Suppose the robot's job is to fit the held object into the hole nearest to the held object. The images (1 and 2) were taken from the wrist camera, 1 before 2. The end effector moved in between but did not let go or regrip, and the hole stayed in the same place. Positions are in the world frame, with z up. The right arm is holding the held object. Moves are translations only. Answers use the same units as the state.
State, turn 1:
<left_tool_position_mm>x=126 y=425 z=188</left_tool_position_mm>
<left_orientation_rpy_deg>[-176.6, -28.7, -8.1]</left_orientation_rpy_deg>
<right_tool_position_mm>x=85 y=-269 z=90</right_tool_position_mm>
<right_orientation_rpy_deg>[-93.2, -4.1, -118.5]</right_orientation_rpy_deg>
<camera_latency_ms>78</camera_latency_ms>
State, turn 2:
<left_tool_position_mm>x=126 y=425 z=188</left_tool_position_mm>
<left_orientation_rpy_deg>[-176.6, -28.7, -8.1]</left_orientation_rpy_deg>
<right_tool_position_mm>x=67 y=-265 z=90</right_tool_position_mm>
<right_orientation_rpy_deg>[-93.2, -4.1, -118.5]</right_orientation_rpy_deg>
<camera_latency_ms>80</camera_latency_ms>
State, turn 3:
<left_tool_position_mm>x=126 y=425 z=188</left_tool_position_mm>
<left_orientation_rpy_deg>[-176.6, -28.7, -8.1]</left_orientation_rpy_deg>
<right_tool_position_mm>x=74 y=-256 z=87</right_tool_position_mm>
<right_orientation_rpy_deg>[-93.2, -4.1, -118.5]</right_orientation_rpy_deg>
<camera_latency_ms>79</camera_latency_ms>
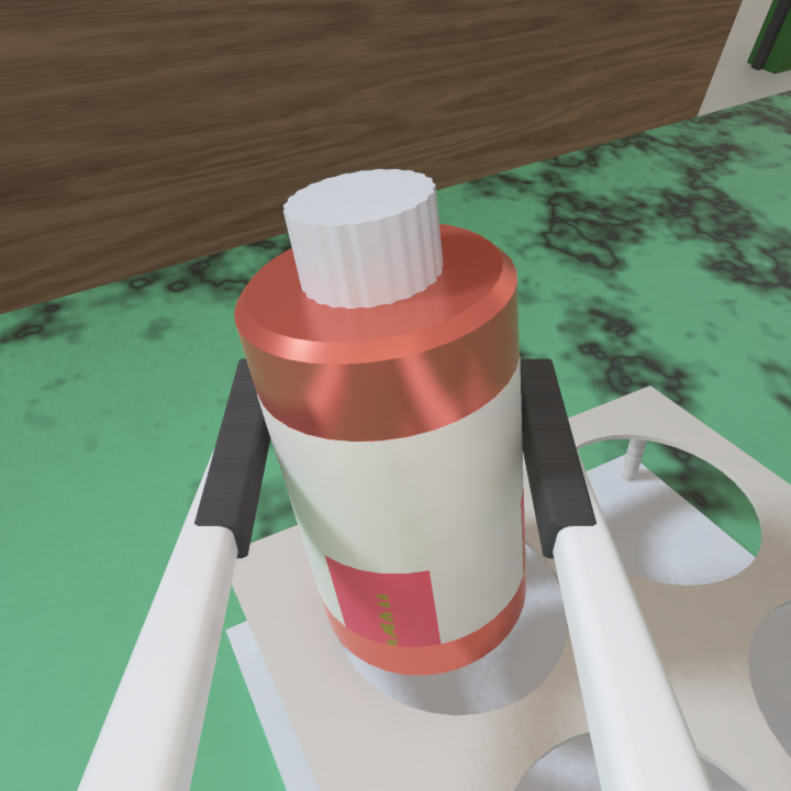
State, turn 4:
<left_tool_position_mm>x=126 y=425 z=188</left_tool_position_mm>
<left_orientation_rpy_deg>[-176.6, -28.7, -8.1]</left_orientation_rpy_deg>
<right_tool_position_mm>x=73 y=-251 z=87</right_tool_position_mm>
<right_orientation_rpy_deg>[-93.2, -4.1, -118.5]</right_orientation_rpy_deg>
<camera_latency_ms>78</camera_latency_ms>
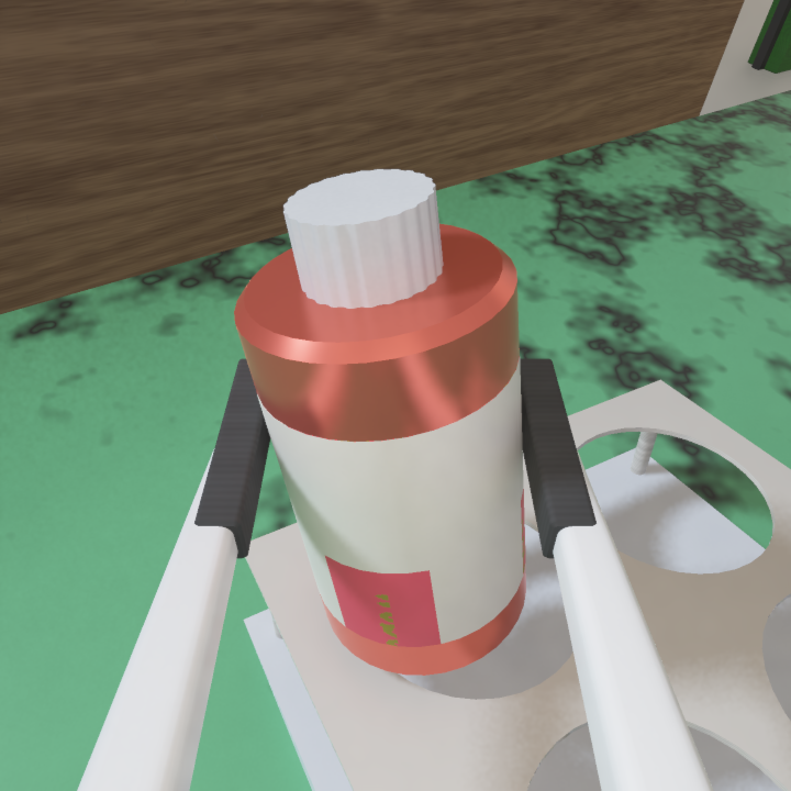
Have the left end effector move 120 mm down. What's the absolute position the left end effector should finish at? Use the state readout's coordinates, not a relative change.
x=126 y=425 z=68
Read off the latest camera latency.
78 ms
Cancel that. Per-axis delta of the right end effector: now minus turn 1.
x=-12 y=18 z=-3
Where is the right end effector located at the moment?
x=73 y=-251 z=87
